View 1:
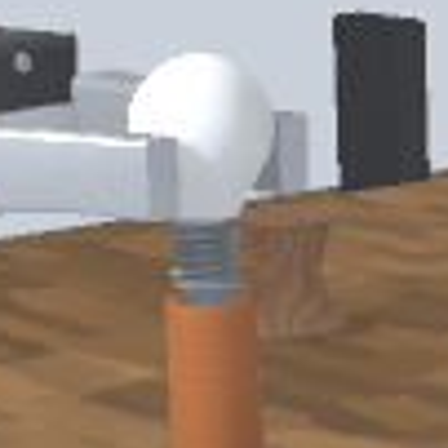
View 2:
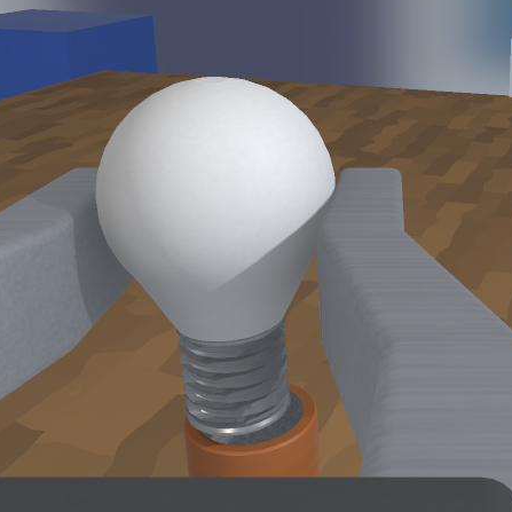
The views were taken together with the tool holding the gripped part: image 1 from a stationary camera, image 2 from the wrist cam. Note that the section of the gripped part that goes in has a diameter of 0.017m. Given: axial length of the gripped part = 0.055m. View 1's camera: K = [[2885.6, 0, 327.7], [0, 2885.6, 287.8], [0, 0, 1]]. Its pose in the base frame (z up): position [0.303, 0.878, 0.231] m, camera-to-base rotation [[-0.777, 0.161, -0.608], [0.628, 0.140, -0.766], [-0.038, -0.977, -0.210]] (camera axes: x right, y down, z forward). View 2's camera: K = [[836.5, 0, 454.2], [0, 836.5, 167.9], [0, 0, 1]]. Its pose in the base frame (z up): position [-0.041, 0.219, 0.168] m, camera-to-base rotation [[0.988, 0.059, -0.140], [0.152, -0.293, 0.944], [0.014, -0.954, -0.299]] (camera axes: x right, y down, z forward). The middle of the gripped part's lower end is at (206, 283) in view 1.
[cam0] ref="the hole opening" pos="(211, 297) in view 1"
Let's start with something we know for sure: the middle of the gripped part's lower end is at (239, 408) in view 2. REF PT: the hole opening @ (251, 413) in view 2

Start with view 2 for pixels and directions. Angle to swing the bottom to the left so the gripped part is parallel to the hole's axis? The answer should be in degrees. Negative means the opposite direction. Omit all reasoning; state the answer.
1

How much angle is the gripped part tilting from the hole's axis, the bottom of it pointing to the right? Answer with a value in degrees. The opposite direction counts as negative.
1

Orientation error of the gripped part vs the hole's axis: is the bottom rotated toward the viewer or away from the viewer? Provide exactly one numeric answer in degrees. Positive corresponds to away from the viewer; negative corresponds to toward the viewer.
0

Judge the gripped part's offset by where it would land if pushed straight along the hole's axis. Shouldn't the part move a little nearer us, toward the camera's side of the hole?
No

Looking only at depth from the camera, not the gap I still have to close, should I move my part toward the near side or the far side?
Toward the far side.

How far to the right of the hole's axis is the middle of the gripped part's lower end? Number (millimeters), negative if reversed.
-1.9

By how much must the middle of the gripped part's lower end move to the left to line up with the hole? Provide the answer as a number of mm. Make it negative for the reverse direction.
-1.9
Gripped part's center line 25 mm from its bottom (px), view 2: (226, 268)
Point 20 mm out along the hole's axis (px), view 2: (244, 306)
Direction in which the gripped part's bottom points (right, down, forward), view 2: [0.00, 0.95, 0.30]
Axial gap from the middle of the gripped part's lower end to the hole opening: 2.7 mm
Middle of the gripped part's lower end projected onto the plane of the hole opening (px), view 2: (240, 422)
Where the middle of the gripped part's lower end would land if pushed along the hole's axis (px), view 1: (207, 294)

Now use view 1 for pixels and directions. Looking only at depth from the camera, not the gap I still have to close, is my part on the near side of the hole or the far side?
It's on the far side.

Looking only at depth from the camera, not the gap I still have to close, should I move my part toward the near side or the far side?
Toward the near side.
